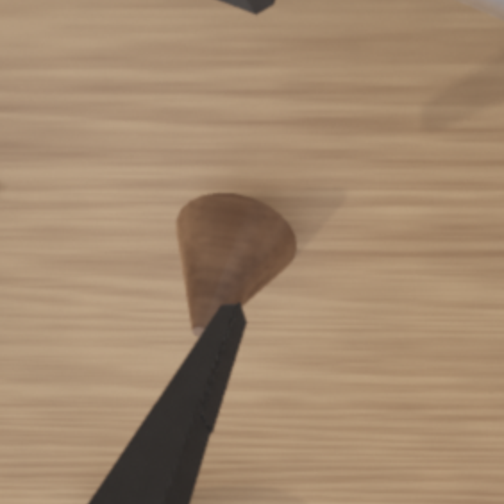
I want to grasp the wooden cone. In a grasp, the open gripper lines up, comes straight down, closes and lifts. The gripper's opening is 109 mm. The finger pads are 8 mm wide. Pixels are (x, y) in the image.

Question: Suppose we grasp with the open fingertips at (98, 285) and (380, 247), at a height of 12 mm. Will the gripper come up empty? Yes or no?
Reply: No
